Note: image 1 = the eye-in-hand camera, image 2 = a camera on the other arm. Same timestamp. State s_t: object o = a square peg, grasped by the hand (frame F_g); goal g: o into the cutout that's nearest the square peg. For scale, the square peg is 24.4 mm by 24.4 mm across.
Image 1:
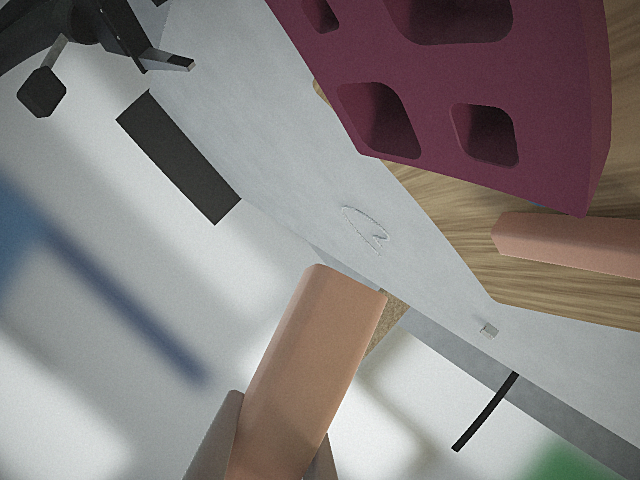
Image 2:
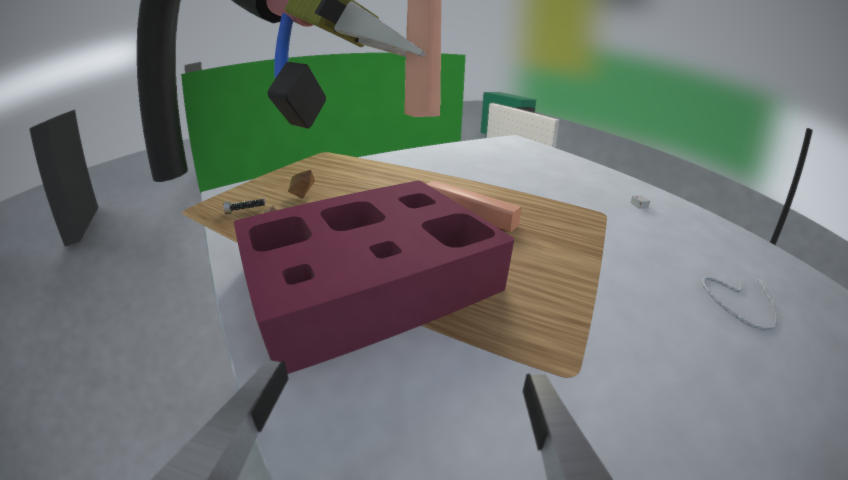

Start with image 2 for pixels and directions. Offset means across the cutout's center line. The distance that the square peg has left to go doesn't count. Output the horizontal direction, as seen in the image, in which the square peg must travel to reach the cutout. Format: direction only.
left
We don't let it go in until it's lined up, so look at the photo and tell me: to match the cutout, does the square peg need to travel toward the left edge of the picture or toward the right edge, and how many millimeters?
Toward the left edge, 3 mm
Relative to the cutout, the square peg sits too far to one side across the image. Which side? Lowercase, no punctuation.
right
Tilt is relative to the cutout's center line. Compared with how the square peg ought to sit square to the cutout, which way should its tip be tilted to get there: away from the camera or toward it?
Away from the camera
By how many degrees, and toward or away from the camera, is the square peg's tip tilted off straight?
19 degrees, toward the camera.
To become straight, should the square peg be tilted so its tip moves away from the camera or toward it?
It should be tilted so its tip moves away from the camera.
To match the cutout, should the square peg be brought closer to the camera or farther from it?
Farther
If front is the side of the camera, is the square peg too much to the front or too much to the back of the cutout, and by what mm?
Too much to the front, 4 mm.
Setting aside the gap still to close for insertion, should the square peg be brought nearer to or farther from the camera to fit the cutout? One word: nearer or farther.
farther
